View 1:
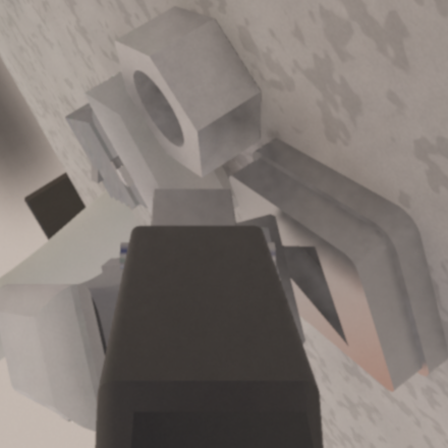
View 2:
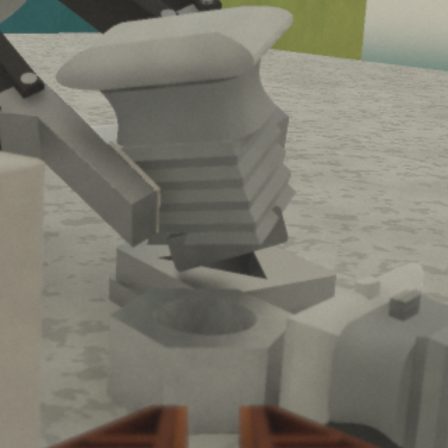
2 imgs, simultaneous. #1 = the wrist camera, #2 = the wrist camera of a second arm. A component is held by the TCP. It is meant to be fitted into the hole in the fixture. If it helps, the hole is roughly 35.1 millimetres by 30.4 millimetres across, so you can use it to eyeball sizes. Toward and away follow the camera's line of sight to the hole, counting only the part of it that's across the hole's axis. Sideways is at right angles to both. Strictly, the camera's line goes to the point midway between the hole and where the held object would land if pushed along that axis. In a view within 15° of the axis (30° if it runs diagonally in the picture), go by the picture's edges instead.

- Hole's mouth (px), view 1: x=307, y=279
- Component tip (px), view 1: x=271, y=278
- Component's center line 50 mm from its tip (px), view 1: x=88, y=334
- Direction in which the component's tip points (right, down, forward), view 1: [0.88, -0.18, 0.44]
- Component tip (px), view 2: x=229, y=242
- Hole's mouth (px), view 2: x=224, y=259
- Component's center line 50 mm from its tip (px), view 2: x=182, y=82
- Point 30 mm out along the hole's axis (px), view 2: x=231, y=159
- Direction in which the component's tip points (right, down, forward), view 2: [0.25, 0.86, 0.44]
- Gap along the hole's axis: 7.0 mm
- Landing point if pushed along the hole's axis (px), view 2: x=228, y=265
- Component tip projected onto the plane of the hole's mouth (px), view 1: x=292, y=263
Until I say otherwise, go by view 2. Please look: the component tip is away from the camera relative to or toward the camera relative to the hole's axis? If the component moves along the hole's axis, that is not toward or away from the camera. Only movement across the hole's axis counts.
Toward
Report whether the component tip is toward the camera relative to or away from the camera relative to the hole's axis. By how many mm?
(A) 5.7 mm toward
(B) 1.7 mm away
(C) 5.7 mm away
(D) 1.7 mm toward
A
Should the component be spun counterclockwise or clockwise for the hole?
Clockwise
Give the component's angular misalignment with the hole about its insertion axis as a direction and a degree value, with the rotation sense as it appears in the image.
anticlockwise 29 deg
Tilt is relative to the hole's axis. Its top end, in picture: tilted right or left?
left
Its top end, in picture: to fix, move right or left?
right
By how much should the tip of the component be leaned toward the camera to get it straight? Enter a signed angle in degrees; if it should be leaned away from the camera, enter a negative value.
14°
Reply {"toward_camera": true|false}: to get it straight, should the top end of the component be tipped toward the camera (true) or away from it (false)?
{"toward_camera": false}
